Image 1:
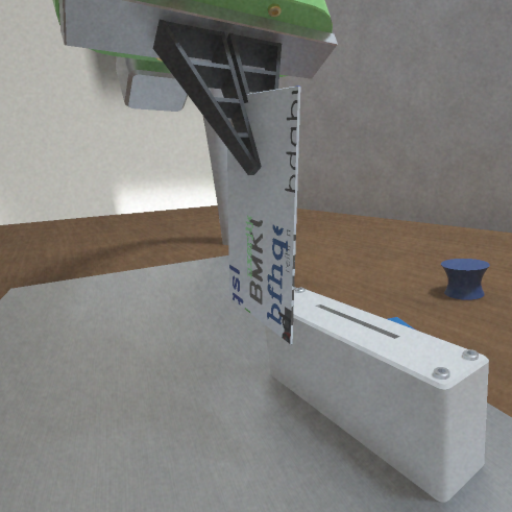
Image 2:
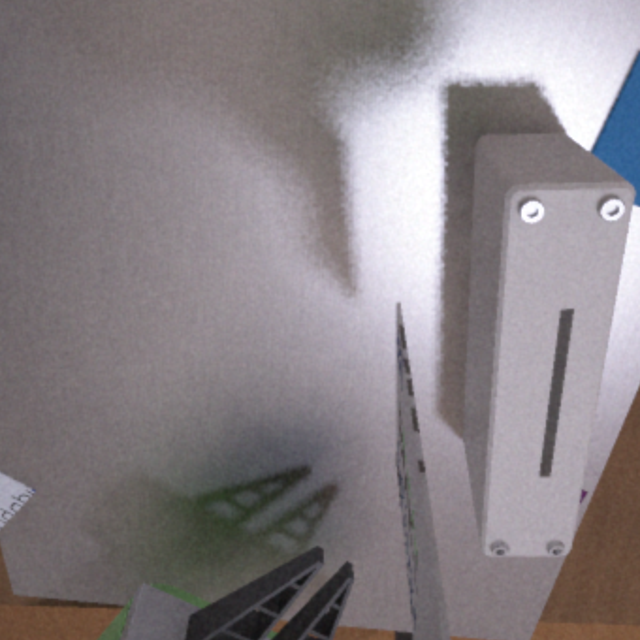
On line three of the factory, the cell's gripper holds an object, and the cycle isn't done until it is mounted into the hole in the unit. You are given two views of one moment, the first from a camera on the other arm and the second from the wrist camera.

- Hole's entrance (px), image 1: (352, 319)
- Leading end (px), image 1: (257, 318)
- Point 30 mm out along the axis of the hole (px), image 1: (349, 256)
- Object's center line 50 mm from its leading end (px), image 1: (257, 195)
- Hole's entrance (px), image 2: (555, 400)
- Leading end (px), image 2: (398, 392)
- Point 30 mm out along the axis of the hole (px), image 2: (596, 501)
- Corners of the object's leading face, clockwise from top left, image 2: (396, 306), (400, 306), (400, 462), (396, 462)
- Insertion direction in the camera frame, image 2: [0.01, -0.42, 0.91]
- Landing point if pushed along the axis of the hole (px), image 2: (397, 365)
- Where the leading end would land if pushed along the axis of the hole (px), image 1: (259, 340)
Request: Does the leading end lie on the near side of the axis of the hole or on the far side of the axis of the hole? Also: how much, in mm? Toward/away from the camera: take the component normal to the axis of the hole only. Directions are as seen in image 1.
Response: Near side, 11.6 mm
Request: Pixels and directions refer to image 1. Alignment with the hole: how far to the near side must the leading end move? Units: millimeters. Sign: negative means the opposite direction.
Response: -11.6
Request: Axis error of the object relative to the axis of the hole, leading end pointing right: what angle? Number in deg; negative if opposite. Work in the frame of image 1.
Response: -7
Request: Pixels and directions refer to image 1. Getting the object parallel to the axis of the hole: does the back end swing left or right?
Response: Left
